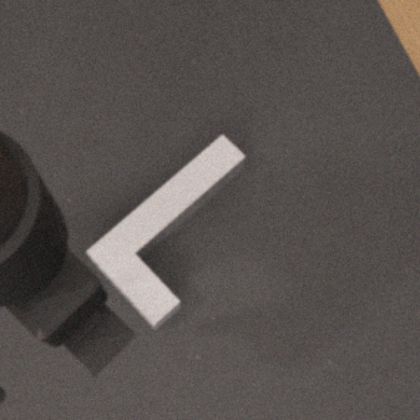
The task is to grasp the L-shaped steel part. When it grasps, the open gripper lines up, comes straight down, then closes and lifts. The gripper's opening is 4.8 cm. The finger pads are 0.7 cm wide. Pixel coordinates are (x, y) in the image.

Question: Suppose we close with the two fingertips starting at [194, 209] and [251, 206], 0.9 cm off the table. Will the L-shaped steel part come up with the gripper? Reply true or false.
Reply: false
